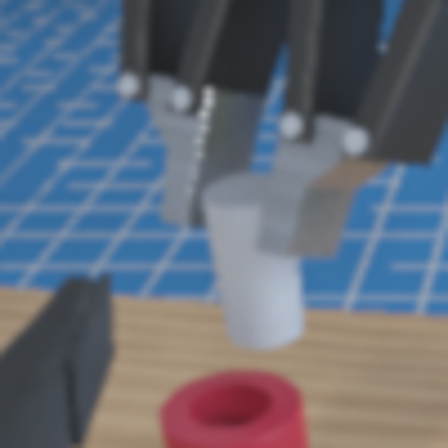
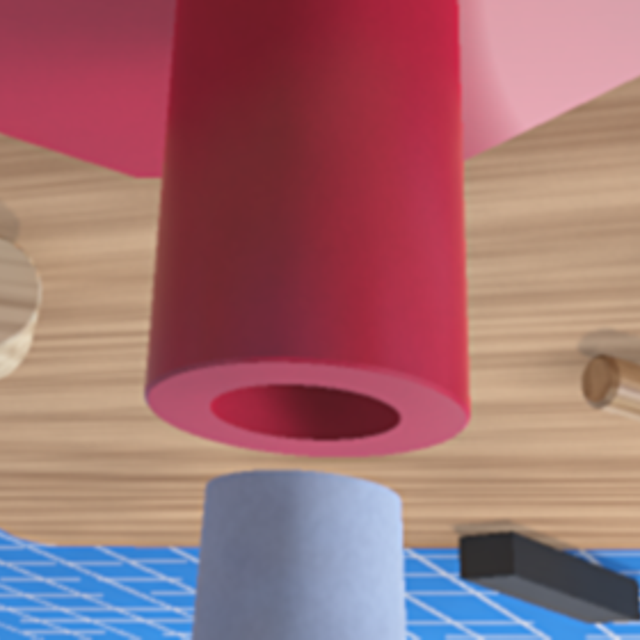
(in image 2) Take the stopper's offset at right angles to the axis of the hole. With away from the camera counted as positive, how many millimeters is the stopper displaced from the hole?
-14.4 mm
